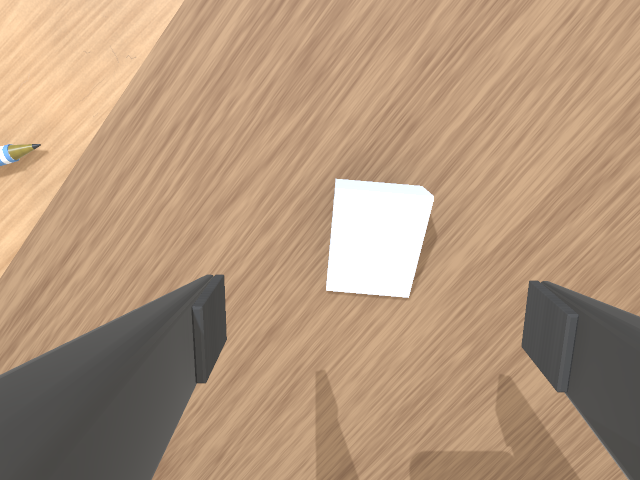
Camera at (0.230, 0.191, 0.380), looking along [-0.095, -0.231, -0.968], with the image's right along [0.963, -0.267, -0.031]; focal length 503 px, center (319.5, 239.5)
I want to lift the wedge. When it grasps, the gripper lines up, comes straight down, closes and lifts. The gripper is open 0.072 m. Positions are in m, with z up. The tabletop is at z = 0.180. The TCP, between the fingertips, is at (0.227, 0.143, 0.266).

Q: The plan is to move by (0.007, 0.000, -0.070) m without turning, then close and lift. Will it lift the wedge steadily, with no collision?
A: Yes

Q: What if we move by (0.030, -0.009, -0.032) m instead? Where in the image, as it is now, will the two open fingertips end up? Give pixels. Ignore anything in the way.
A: (351, 269) and (591, 273)

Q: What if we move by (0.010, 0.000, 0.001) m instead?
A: (266, 298) and (570, 304)
